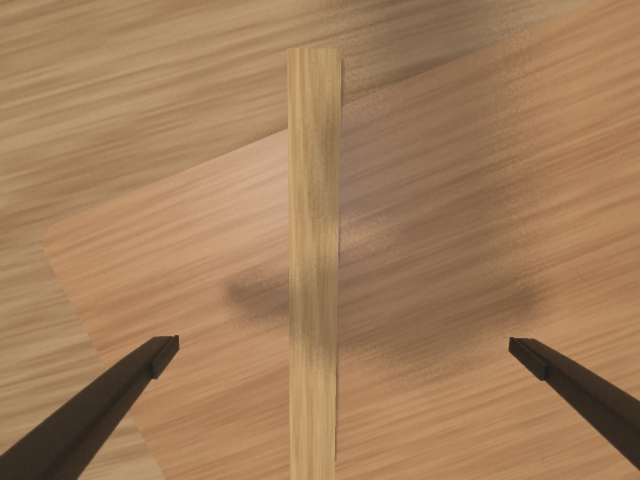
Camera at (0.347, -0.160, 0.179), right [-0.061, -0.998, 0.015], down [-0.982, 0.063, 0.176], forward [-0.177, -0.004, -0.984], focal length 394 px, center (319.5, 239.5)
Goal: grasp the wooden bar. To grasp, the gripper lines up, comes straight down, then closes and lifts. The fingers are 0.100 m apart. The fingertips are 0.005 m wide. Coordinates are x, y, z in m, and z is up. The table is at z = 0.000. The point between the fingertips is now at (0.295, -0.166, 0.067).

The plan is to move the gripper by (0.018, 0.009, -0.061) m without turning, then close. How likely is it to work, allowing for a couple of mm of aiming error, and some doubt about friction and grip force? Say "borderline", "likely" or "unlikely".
likely
